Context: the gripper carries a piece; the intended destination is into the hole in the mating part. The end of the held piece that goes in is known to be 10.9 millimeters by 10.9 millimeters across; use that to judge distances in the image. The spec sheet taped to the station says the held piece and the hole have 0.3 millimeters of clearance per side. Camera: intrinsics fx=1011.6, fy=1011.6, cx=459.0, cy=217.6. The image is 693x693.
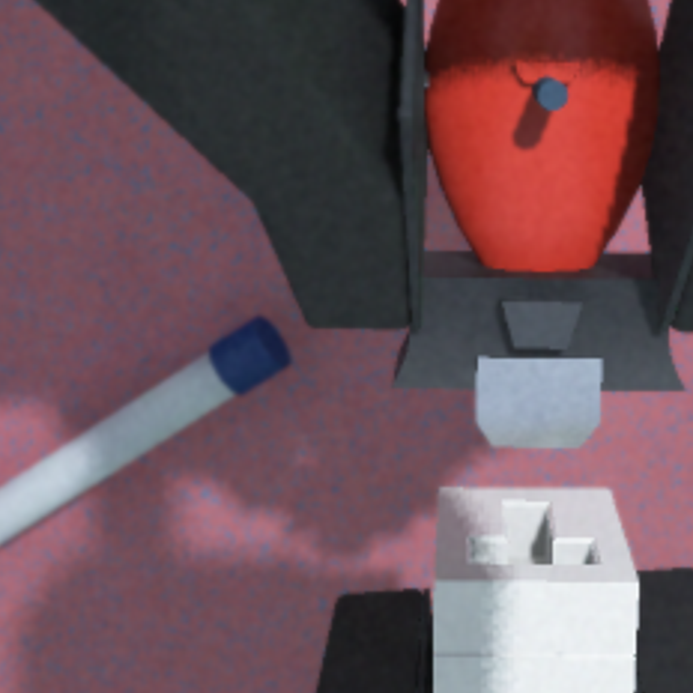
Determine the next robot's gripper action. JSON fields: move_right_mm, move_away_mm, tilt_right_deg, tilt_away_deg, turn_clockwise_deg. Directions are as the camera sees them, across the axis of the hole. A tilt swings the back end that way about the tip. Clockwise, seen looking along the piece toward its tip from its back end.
{"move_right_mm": -0.1, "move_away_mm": 0.2, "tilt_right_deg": 0, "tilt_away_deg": 0, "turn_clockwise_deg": 0}

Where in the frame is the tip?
[533, 430]

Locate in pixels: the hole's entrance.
[529, 530]

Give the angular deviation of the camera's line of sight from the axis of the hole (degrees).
62°

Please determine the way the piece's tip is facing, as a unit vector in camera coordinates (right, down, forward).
[-0.01, 0.98, 0.19]

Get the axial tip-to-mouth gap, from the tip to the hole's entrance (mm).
10.4 mm

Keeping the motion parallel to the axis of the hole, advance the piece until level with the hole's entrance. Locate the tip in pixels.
[530, 531]
